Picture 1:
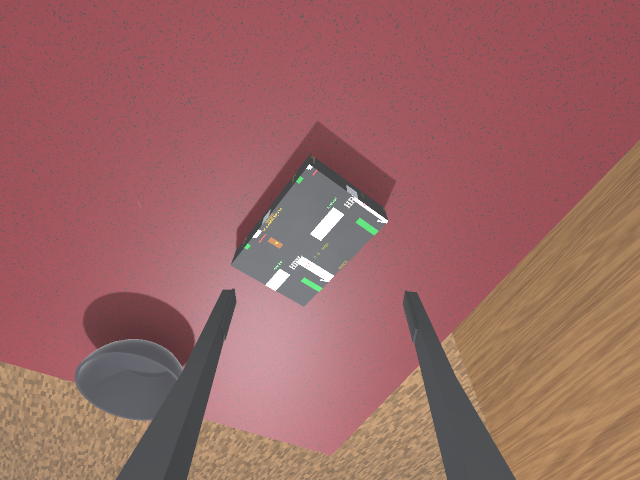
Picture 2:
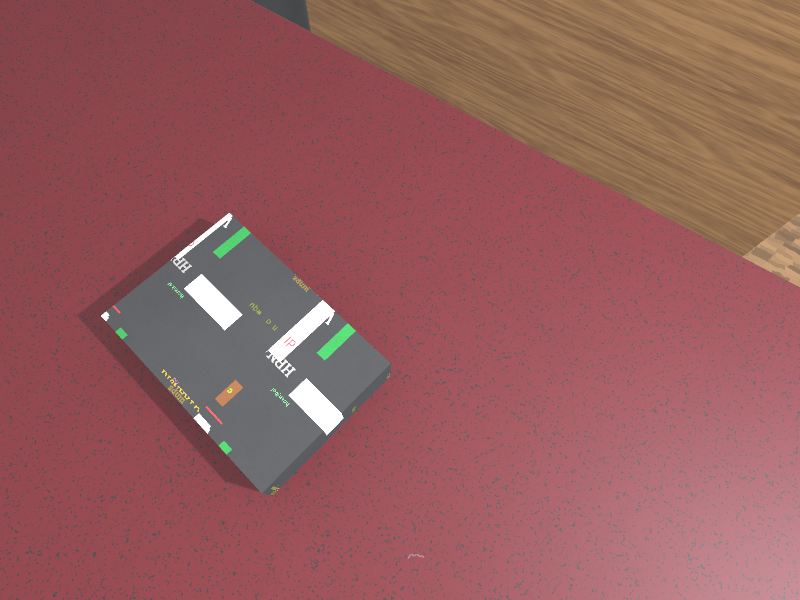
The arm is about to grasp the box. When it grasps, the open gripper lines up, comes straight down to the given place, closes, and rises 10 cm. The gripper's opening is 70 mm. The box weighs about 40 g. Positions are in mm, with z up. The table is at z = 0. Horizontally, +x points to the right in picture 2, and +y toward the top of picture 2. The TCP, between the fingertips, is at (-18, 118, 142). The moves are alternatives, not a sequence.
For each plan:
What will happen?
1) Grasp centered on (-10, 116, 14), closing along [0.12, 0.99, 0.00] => It slips out as the fingers close.
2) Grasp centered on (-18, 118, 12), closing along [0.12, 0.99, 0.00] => It slips out as the fingers close.
